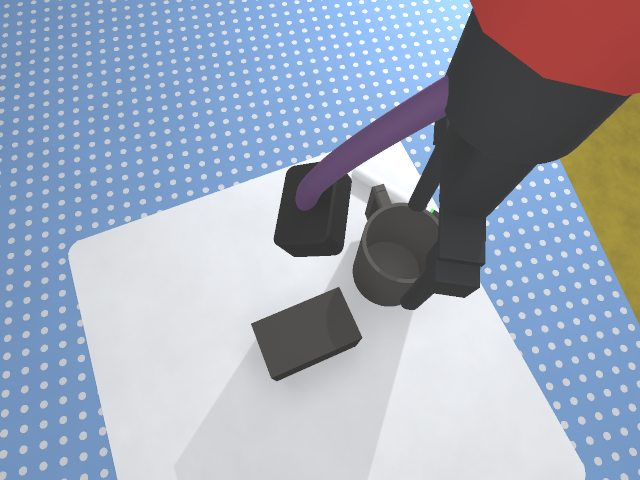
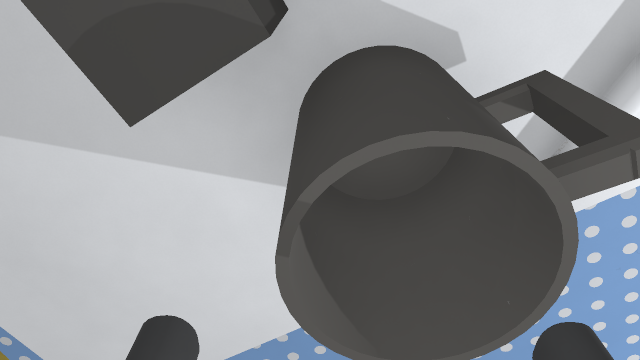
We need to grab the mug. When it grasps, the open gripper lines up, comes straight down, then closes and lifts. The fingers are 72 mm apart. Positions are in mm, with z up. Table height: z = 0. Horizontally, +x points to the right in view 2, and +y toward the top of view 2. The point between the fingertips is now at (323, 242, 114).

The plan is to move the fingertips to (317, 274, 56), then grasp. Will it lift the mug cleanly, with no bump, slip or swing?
No

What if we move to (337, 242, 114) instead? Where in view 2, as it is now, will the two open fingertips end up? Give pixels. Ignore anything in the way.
(264, 338) and (598, 343)

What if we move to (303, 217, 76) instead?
(180, 297) and (402, 301)
